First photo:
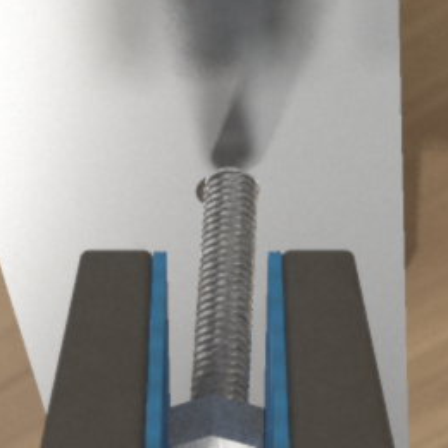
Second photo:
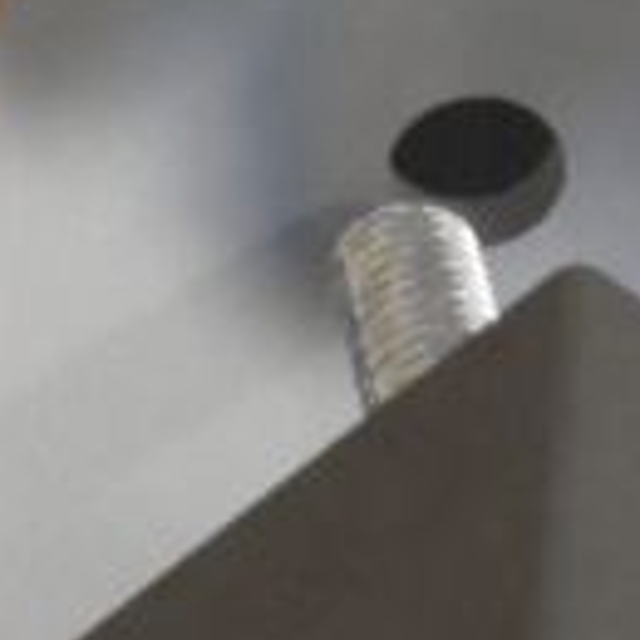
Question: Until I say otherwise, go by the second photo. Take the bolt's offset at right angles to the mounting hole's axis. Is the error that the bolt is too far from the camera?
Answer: Yes
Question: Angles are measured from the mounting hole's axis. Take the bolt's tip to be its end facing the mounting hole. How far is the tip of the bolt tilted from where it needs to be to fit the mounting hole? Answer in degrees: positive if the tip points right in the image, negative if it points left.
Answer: -4.5°
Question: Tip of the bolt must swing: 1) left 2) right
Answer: 2
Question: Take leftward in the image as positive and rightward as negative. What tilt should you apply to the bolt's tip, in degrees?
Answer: -4.5°
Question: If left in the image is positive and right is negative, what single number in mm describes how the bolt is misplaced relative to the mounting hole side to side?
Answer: +2 mm
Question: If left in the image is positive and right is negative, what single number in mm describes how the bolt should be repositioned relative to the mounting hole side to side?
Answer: -2 mm
